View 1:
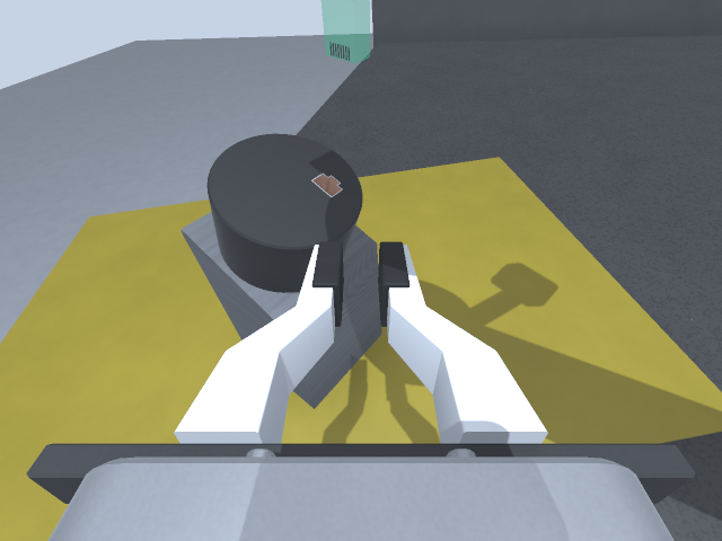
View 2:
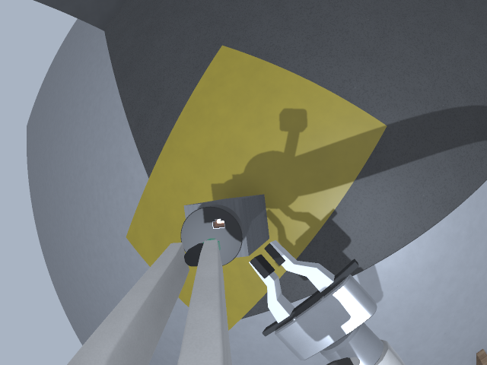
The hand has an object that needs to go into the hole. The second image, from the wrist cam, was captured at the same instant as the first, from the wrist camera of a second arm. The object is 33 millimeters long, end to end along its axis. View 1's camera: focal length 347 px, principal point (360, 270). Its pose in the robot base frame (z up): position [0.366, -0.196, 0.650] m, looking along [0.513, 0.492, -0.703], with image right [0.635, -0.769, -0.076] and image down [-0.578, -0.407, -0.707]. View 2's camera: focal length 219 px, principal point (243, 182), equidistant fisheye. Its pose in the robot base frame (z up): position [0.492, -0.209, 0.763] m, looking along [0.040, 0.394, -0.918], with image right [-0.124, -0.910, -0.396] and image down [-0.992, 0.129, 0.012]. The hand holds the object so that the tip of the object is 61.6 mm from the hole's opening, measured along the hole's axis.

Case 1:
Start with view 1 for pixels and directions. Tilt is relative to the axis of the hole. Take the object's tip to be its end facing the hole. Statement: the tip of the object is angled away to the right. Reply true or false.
true
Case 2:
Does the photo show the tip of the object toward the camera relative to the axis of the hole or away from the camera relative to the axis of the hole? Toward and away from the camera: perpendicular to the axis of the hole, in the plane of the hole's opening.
toward
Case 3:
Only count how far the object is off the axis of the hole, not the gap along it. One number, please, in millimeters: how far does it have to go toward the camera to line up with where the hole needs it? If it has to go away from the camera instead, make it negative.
-7.4 mm
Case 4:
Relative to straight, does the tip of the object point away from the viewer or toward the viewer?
toward
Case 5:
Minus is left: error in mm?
-1.9 mm
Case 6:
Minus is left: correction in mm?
1.9 mm
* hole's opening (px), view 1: (327, 185)
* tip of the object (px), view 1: (347, 56)
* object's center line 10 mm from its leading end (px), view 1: (345, 16)
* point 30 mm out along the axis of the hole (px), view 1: (338, 130)
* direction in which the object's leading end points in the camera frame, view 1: [0.02, 0.65, 0.76]
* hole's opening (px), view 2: (218, 224)
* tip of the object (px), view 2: (213, 245)
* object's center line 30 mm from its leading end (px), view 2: (194, 257)
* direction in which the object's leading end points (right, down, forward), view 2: [0.30, -0.03, 0.95]
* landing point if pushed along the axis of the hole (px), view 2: (222, 231)
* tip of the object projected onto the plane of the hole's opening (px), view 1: (320, 196)
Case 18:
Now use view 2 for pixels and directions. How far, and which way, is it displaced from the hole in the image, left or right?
3.6 mm right
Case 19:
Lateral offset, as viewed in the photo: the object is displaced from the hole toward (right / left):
Right
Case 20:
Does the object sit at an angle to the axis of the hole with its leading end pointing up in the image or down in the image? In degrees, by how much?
up, 4°
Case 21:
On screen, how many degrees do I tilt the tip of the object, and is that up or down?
4°, down
